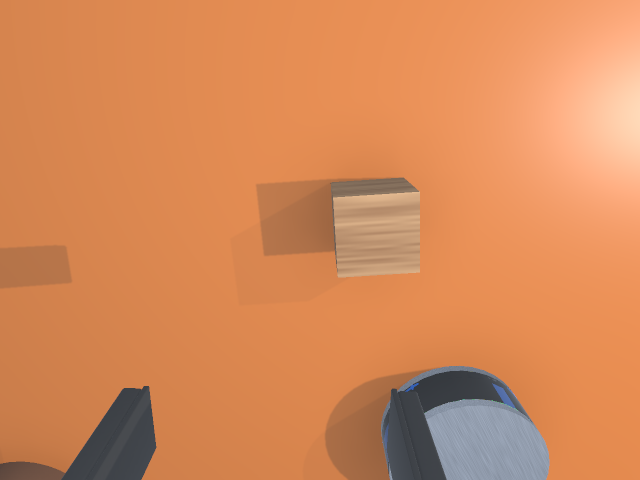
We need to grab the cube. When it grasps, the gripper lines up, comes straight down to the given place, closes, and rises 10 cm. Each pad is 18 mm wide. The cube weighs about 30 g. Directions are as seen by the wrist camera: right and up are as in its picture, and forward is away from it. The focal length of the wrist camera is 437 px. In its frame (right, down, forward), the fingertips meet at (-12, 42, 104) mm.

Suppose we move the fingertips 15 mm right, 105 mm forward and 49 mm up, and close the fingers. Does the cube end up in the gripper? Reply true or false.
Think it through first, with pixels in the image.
Open fingertips: (268, 225) and (385, 227)
Their height above the table: 19 mm
Way in: a finger hits the cube at (392, 218).
Answer: false

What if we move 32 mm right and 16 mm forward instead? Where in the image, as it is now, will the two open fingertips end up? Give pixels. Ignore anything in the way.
(291, 393) and (495, 395)

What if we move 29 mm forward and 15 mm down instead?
(189, 426) and (373, 428)
